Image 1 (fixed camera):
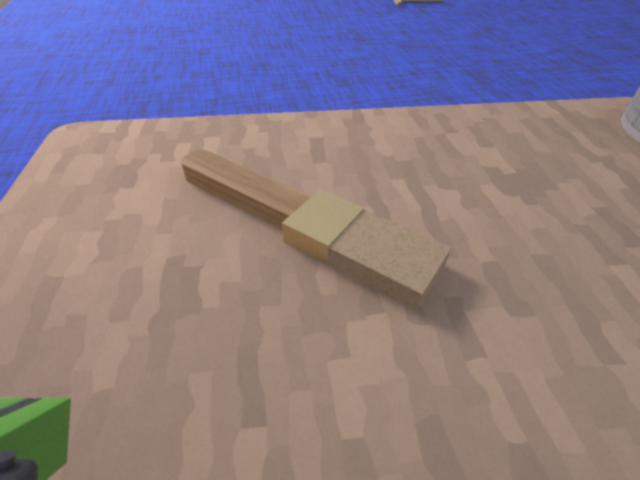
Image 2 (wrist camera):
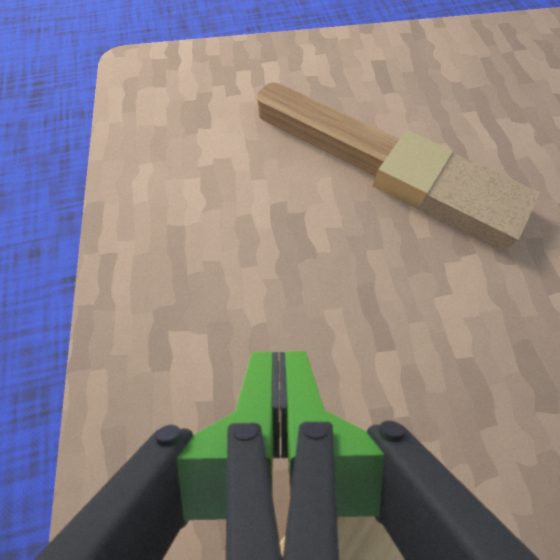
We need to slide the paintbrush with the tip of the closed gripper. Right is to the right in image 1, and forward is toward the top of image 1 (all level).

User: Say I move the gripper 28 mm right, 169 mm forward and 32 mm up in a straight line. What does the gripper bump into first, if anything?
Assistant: Nothing
